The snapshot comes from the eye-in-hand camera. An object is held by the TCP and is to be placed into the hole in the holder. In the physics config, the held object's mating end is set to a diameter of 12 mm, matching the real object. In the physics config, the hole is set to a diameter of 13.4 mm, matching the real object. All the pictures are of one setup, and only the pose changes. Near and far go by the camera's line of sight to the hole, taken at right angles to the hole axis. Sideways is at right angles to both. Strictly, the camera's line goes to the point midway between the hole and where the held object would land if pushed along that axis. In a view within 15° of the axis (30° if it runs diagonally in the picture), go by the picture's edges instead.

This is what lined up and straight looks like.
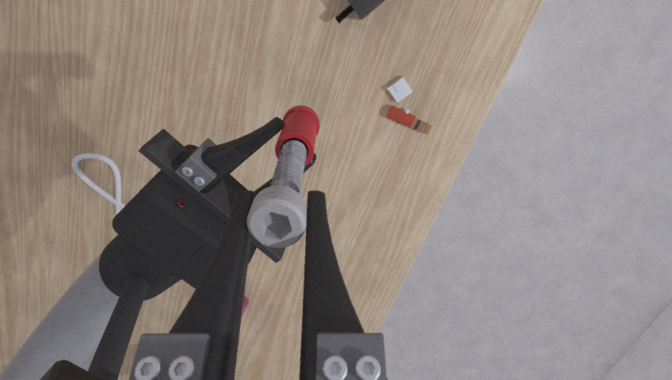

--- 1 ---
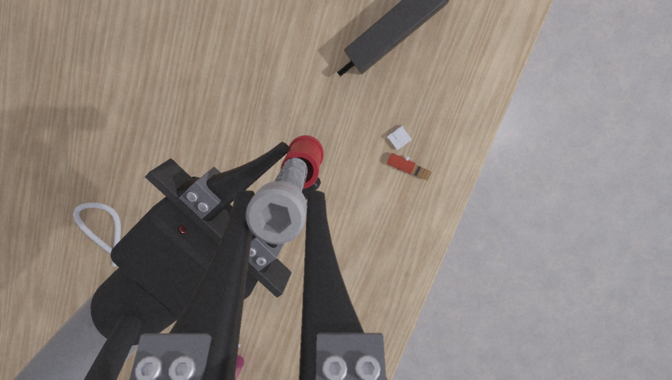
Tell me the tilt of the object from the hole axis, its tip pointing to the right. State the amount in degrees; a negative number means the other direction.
0.3

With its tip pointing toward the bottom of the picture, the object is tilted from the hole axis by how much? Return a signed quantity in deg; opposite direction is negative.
-0.1

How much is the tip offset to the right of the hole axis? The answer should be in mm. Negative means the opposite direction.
-2.0

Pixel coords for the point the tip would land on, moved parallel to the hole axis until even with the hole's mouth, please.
[295, 169]

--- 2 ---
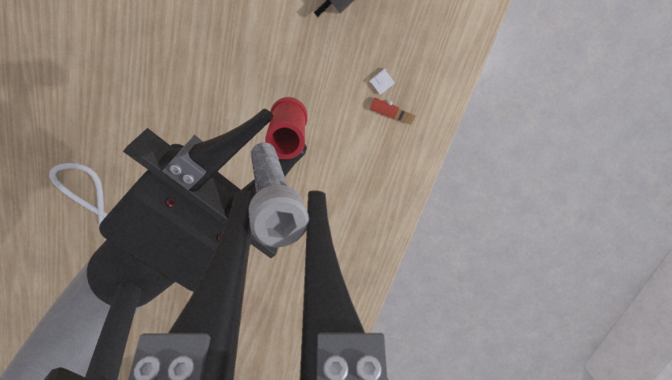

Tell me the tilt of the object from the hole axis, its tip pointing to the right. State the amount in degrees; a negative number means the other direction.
-9.9

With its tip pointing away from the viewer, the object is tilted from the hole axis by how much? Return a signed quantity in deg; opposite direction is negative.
3.2

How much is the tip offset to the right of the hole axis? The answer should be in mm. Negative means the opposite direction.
-8.5

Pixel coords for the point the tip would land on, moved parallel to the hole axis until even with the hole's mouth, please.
[264, 152]

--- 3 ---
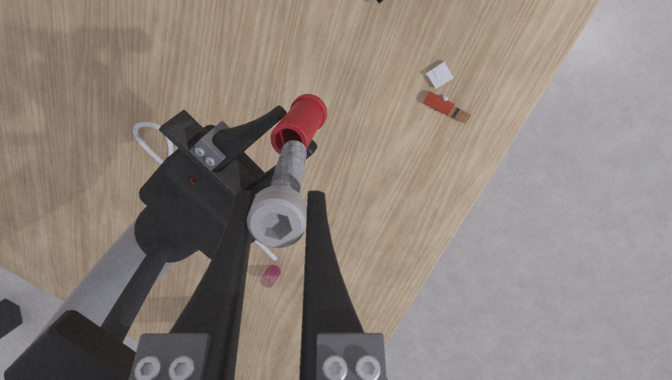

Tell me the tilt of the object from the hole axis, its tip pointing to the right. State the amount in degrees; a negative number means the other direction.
-10.4

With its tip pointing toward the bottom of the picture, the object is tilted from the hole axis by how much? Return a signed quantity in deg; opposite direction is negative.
3.8

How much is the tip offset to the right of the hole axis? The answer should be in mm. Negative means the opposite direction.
4.5

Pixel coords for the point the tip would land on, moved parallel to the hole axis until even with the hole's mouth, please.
[297, 146]

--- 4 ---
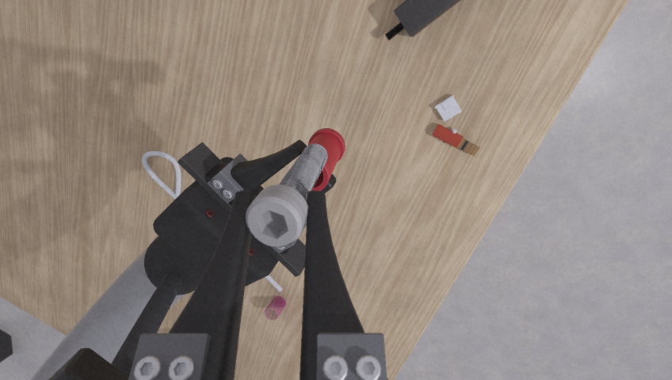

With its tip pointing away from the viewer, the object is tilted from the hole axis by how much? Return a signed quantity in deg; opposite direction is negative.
1.2

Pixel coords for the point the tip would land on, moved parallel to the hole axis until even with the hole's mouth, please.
[315, 154]

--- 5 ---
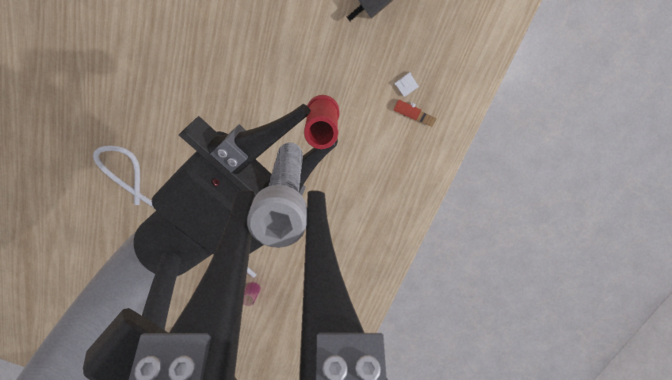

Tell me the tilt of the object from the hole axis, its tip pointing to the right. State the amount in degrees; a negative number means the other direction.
-1.6

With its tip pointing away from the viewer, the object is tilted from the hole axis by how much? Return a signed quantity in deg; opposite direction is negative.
1.6

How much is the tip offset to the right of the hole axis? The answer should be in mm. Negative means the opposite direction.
-13.3

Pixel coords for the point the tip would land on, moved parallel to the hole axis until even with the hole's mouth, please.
[295, 135]

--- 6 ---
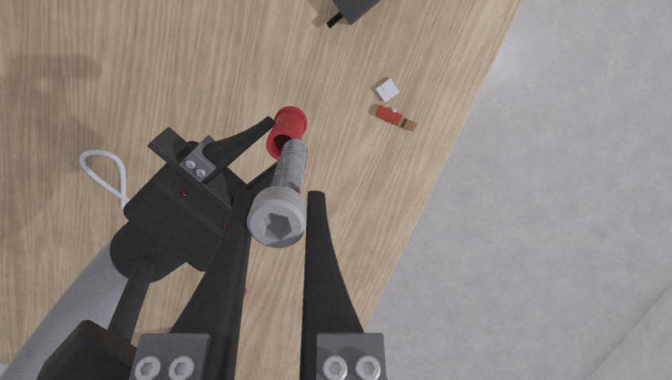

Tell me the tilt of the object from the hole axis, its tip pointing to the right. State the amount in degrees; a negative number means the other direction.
0.5

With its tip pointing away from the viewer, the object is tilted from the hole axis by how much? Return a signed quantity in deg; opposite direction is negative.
-0.8

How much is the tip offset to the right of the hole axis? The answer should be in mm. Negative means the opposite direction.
6.7

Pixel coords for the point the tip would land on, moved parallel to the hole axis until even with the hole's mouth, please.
[300, 131]

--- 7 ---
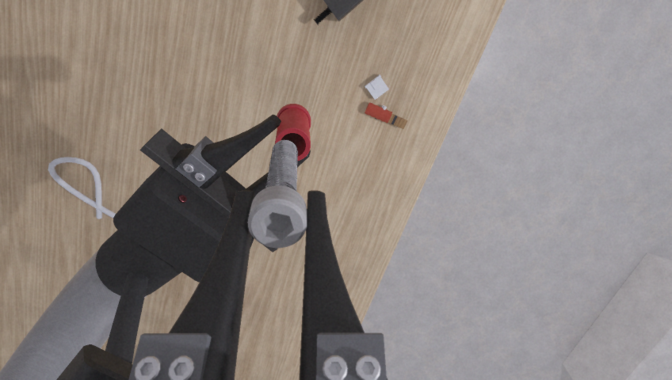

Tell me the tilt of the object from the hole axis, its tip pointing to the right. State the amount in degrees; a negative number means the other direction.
0.5

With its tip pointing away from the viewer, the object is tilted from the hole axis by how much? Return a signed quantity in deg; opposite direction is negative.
-0.2

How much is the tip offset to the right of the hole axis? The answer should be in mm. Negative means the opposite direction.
-3.6

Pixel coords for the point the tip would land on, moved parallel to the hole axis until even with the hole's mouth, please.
[286, 139]
